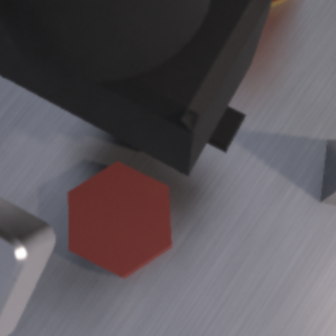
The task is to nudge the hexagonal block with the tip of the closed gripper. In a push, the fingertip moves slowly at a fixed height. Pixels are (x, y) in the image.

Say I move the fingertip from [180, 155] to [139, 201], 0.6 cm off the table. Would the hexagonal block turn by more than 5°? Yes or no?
No
